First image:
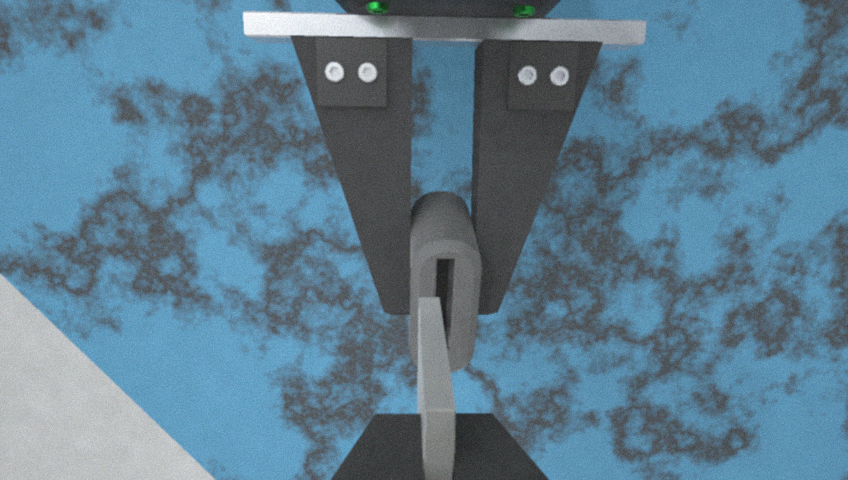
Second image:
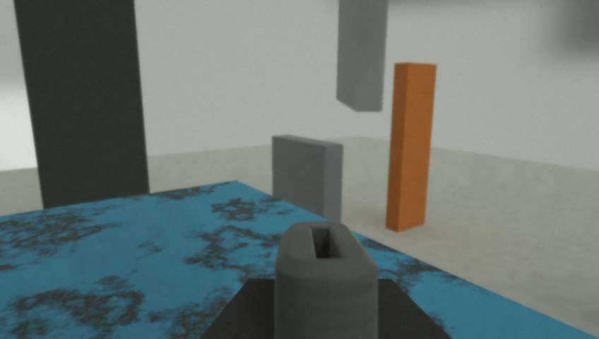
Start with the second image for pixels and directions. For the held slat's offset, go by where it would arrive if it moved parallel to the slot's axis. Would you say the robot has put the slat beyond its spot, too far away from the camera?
No

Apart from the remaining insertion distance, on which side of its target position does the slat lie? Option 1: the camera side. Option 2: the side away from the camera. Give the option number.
1

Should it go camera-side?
No.

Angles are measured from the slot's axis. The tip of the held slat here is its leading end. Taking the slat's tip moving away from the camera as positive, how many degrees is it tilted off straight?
13°

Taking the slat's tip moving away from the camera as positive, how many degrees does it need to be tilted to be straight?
-13°

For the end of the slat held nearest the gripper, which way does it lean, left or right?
right

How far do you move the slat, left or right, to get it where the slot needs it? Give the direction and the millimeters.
5.7 mm left
